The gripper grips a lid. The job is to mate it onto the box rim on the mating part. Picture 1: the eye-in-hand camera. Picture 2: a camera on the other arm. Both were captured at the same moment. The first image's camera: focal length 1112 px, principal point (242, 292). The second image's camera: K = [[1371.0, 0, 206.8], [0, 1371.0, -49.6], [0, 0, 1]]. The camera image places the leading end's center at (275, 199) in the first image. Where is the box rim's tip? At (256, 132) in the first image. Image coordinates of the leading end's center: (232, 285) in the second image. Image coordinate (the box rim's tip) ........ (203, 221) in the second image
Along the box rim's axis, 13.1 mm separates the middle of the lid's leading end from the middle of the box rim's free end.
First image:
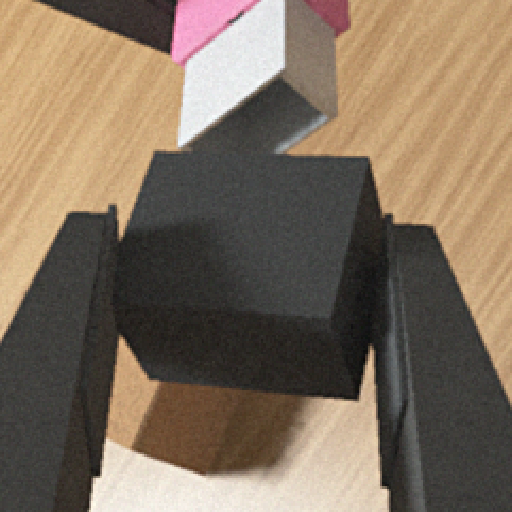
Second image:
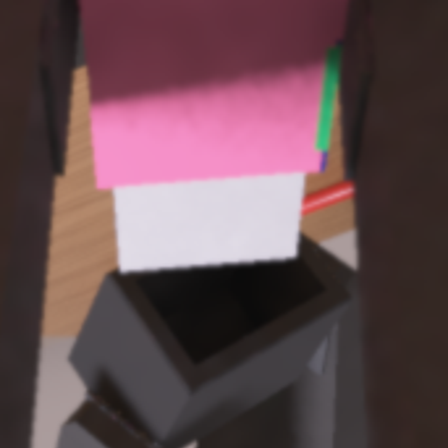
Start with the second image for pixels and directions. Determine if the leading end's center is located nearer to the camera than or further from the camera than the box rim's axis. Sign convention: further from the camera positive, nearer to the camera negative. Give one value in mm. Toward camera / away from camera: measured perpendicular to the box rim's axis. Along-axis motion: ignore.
0.4
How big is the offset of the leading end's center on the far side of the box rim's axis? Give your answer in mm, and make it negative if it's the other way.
0.4
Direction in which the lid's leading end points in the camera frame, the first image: [0.24, -0.83, 0.51]
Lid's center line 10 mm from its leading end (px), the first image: (252, 279)
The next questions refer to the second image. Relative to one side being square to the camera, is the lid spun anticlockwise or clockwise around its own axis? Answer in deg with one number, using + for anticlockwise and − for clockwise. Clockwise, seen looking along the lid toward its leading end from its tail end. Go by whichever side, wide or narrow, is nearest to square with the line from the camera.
26
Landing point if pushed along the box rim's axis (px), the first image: (276, 117)
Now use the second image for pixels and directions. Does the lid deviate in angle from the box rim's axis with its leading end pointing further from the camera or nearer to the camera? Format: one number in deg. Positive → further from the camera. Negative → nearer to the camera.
4
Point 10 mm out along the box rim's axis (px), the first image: (254, 194)
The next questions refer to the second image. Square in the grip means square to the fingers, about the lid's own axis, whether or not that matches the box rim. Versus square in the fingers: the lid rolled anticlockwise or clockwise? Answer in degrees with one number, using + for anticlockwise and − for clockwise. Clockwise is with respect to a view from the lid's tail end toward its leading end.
16
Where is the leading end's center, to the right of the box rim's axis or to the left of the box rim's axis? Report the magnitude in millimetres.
3.1 mm right
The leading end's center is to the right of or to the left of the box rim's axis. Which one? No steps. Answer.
Right
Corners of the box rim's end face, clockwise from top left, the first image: (177, 148), (283, 67), (338, 116), (232, 190)
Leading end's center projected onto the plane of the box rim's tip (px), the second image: (236, 219)
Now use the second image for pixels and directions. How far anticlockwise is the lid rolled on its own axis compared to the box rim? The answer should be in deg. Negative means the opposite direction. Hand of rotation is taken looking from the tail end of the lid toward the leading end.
-31
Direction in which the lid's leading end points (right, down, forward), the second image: [0.28, -0.68, -0.68]
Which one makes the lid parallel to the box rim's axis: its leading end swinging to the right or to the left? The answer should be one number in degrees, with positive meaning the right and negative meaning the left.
-16
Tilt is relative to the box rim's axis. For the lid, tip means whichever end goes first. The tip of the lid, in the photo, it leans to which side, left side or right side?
right
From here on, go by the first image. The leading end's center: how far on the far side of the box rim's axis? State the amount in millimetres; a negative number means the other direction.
-2.2
